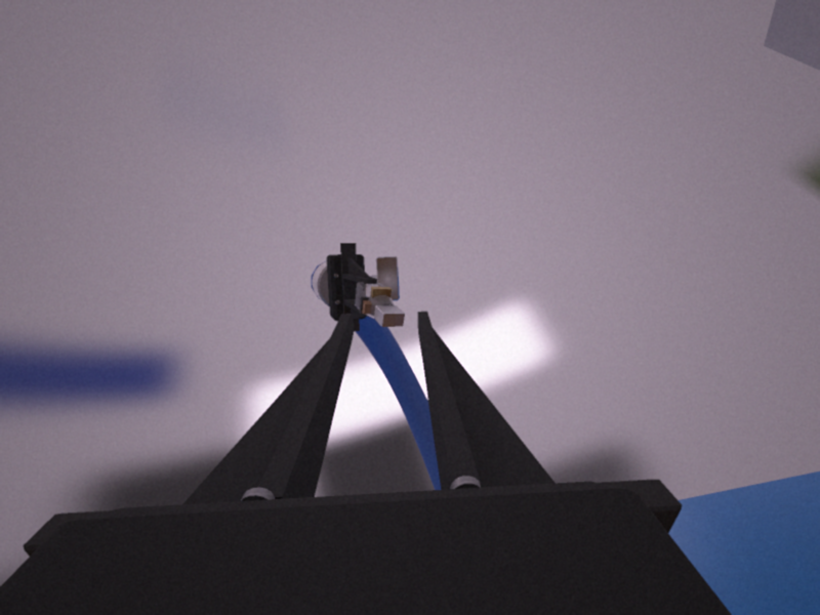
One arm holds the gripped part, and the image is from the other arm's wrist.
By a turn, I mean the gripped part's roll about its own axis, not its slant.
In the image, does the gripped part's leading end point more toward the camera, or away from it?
Toward
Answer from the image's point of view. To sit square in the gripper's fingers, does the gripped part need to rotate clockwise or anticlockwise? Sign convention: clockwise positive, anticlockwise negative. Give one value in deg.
-4.9
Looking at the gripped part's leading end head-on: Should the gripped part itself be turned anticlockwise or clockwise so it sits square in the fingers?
Anticlockwise
